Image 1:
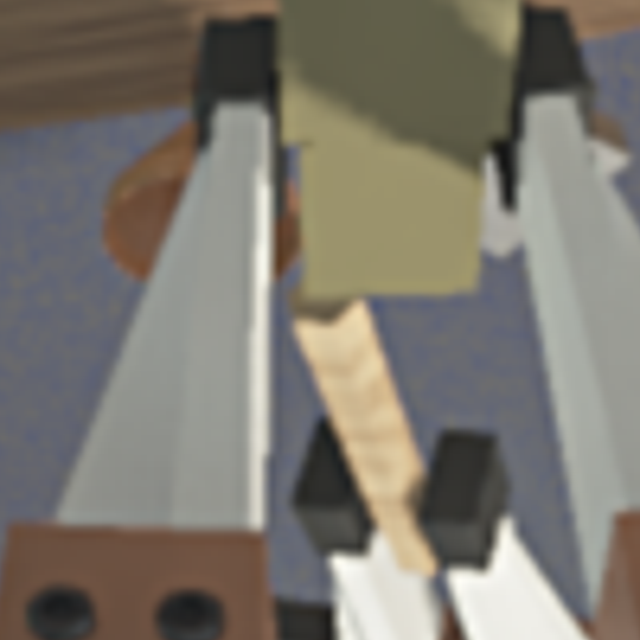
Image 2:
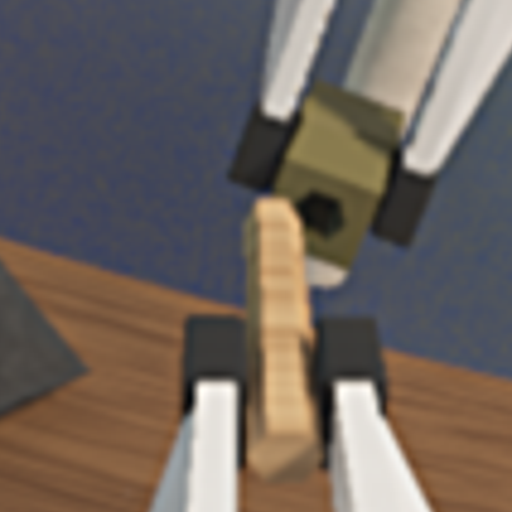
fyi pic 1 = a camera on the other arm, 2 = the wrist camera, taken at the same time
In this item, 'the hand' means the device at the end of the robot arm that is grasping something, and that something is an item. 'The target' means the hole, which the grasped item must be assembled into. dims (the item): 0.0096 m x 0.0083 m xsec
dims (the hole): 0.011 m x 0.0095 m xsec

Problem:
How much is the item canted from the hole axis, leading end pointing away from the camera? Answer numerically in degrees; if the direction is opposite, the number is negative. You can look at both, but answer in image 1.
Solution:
-1
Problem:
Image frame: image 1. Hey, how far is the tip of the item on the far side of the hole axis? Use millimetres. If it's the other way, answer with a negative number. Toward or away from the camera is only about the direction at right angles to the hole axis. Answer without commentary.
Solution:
-0.5
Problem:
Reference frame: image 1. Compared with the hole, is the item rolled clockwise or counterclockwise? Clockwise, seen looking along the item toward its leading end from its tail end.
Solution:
Counterclockwise
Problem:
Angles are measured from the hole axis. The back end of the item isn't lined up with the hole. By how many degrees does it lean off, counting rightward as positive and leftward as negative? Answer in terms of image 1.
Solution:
+12°
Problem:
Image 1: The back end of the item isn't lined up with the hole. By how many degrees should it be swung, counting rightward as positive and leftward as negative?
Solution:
-12°
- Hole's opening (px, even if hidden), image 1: (387, 237)
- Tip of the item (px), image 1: (323, 297)
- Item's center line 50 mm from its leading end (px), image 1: (401, 501)
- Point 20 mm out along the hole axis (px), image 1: (384, 341)
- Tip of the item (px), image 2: (271, 222)
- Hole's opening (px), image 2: (318, 216)
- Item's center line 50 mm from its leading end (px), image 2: (281, 386)
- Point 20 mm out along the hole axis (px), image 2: (302, 260)
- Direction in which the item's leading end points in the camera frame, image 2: [-0.05, -0.36, 0.93]
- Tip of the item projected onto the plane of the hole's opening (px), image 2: (281, 200)
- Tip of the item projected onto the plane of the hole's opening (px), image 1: (321, 240)
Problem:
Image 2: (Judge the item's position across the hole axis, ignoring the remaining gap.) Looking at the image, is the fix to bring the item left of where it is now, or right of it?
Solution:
The fix is to bring it right.
